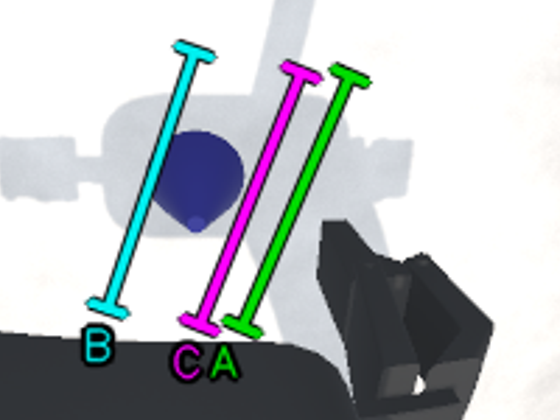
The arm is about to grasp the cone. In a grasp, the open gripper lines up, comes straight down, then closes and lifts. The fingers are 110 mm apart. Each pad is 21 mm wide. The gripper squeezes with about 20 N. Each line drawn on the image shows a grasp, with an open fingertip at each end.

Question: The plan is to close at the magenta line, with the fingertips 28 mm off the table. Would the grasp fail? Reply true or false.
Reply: true
